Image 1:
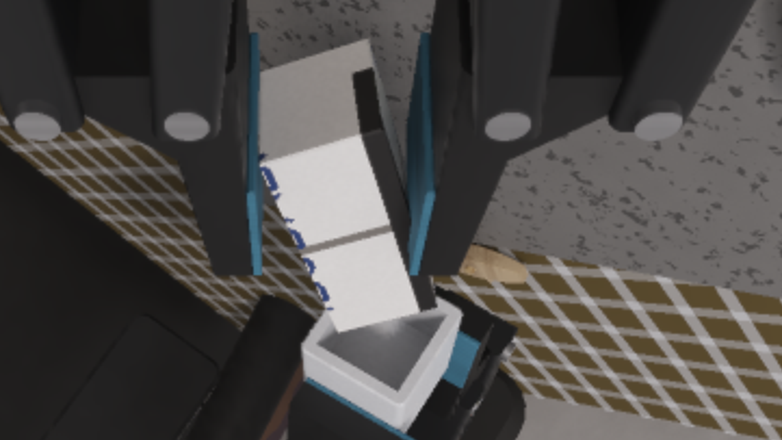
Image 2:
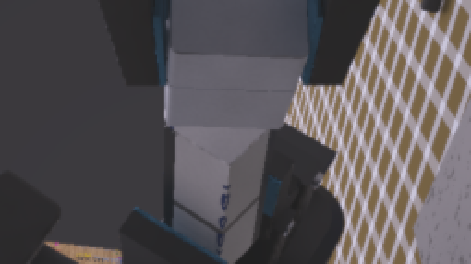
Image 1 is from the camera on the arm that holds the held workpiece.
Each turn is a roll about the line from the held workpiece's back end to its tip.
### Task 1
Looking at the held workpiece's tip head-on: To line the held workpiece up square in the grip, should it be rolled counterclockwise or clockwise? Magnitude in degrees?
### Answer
5 degrees counterclockwise

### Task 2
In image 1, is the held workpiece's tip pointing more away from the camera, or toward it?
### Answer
away

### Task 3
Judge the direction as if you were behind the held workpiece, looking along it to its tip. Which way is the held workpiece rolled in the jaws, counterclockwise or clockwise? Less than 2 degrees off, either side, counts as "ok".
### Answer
counterclockwise
